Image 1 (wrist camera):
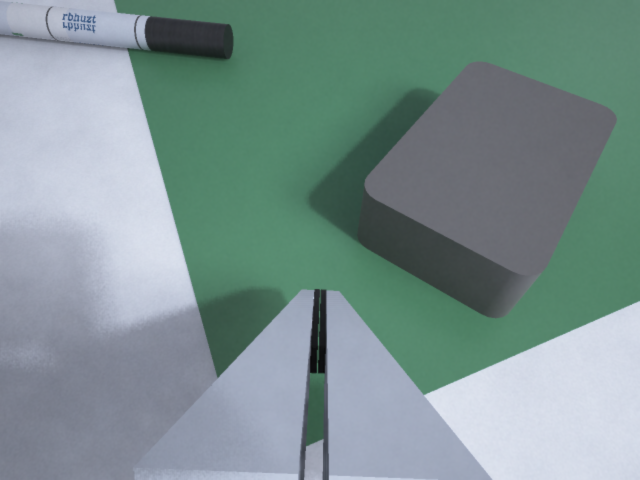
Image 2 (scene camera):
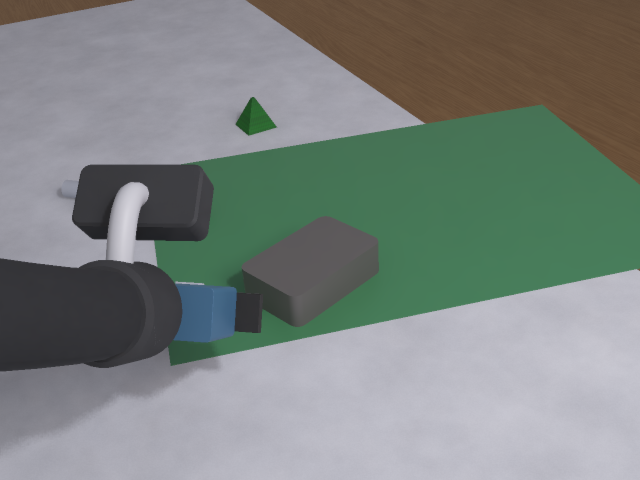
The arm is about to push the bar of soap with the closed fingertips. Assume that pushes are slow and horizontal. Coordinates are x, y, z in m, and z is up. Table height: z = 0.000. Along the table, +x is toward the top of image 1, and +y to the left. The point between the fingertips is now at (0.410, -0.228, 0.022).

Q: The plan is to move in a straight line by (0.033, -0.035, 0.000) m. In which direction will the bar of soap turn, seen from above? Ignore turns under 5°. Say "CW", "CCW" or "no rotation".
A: no rotation

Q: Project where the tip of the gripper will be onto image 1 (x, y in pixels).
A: (430, 208)
